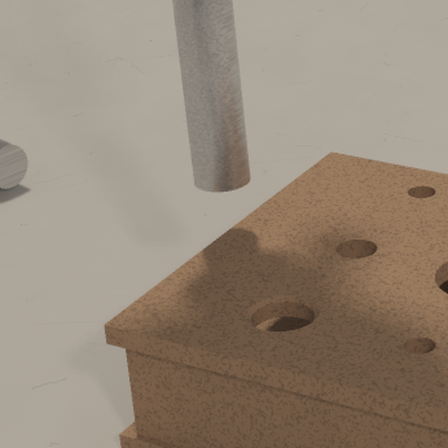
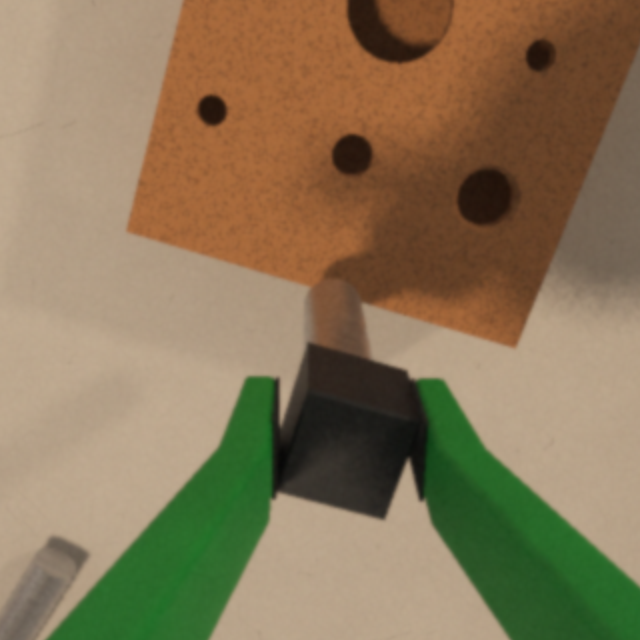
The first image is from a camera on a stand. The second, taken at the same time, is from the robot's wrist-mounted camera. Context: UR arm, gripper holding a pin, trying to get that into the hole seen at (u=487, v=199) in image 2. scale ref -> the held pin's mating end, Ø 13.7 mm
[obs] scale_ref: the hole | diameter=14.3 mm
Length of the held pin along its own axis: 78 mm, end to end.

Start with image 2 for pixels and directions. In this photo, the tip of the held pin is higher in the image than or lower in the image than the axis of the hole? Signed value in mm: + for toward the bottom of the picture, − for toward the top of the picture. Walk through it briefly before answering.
Leading end at [332, 306], hole at [487, 199]
Gap along the axis ≈ 13.8 mm
Pushed straight in, it lands at [330, 292]
Its miss has a component of 92.1 px toward the bottom of the picture
Scale that way ≈ 4.0 px/mm
Offset = 92.1 / 4.0 = 23.0 mm
Final answer: 23.0
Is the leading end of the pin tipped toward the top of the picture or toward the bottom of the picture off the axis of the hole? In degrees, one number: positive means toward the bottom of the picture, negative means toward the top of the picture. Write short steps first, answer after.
Leading end at [332, 306]
50 mm back along its center line: [340, 387]
If it were straight, that would be at [345, 382]
The difference has a component of 5.6 px toward the bottom of the picture
At about 5.2 px/mm, that's 5.6 / 5.2 = 1.1 mm
Its rear end leans asin(1.1 / 50) = 1° that way, so its leading end points toward the top of the picture
Final answer: -1
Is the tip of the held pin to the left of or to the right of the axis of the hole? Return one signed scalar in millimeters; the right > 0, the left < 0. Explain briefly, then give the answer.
Leading end at [332, 306], hole at [487, 199]
Gap along the axis ≈ 13.8 mm
Pushed straight in, it lands at [330, 292]
Its miss has a component of 153.9 px to the left
Scale that way ≈ 4.04 px/mm
Offset = 153.9 / 4.04 = 38.1 mm
Final answer: -38.1
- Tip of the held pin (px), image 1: [222, 180]
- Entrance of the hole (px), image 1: [282, 313]
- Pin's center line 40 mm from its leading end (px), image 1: [204, 20]
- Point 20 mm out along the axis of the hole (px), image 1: [276, 233]
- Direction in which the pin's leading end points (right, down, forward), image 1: [0.04, 0.87, 0.49]
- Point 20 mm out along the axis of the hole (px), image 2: [506, 212]
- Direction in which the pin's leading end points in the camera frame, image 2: [-0.01, -0.34, 0.94]
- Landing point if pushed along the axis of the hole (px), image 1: [227, 231]
